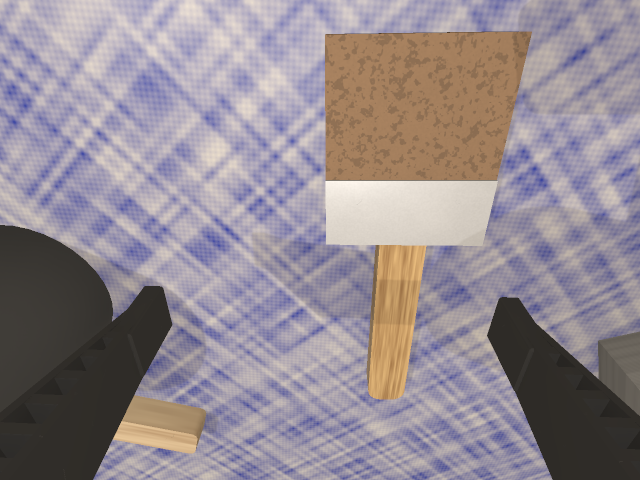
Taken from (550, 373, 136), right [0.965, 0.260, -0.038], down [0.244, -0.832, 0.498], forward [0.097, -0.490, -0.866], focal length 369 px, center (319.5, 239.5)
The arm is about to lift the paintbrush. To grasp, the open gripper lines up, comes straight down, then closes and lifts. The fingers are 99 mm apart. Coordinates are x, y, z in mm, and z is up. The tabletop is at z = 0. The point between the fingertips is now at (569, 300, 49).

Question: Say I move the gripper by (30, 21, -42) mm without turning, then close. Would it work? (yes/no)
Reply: yes
